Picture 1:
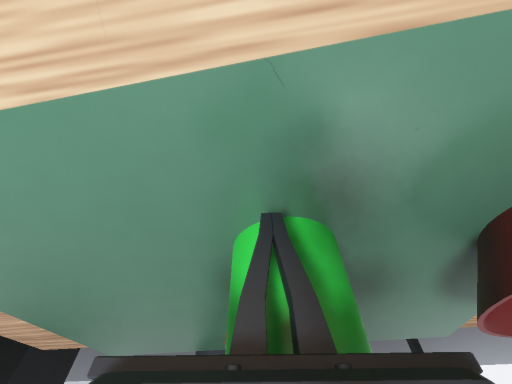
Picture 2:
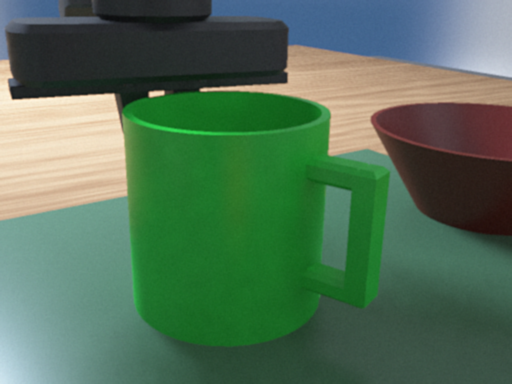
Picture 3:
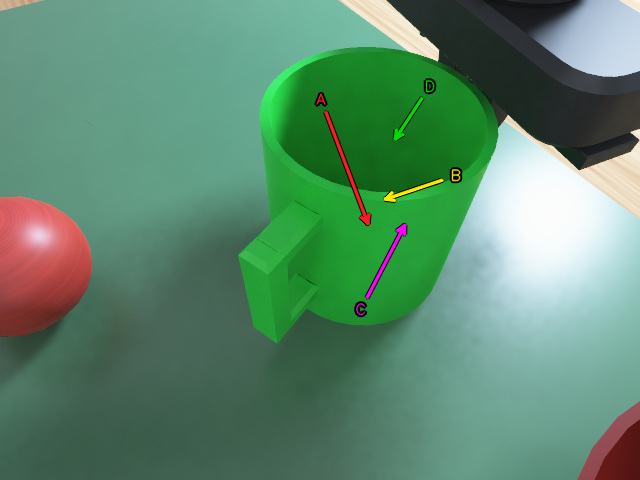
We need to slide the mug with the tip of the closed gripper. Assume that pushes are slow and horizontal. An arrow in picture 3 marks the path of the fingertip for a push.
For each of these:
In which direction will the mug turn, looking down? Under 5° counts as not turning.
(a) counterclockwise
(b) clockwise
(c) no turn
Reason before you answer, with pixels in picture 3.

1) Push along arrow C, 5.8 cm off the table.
Center of mass: (356, 211)
Path: (367, 297) to (404, 225)
Looking along the push, its line passes 2.4 cm right of the center of mass.
Pushing on the right turns it counterclockwise.
Answer: a
